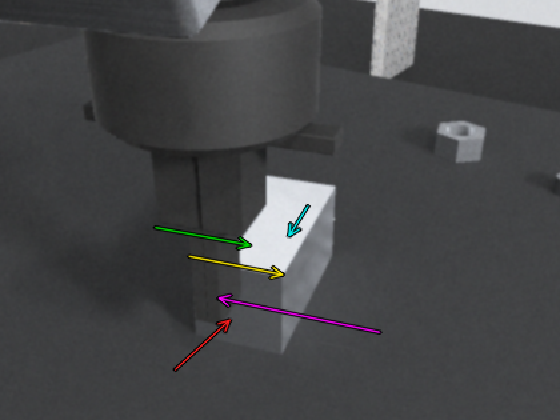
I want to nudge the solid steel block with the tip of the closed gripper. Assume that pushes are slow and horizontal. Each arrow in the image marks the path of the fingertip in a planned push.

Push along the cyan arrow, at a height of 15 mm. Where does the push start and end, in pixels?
From (307, 206) to (289, 235)

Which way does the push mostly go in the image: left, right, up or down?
down

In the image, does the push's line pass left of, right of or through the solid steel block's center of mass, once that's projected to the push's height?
Through it

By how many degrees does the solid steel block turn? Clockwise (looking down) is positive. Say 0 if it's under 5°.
0
